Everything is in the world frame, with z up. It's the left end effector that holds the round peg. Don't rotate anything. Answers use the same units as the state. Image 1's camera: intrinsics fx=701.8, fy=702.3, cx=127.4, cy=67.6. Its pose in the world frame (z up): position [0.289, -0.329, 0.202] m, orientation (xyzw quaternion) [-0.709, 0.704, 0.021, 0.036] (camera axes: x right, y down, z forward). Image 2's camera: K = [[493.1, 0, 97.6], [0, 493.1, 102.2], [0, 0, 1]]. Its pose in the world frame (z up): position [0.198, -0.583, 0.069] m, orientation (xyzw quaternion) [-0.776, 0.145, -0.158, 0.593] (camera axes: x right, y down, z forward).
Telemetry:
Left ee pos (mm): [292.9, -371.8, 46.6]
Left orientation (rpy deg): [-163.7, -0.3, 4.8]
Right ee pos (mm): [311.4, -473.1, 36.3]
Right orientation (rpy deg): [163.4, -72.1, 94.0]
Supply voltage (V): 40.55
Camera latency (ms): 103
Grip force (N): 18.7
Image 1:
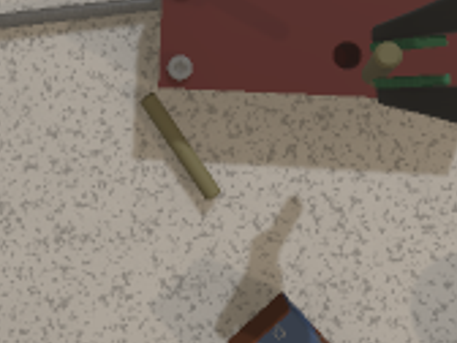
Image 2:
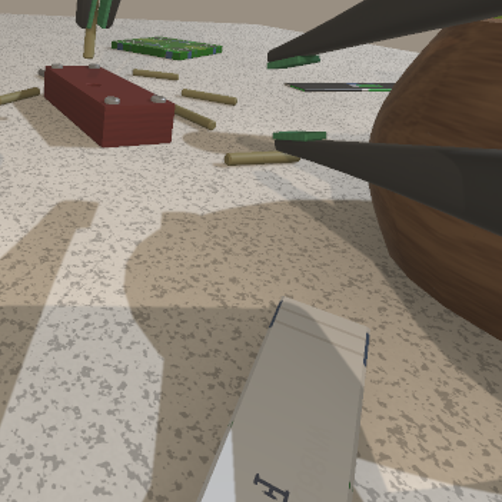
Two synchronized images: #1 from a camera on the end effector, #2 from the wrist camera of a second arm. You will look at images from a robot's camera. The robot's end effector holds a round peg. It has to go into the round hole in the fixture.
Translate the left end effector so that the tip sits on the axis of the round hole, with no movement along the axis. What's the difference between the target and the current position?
[5.1, 2.9, 0.0]
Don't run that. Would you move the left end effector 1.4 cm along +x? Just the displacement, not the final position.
[14.0, 0.0, 0.0]
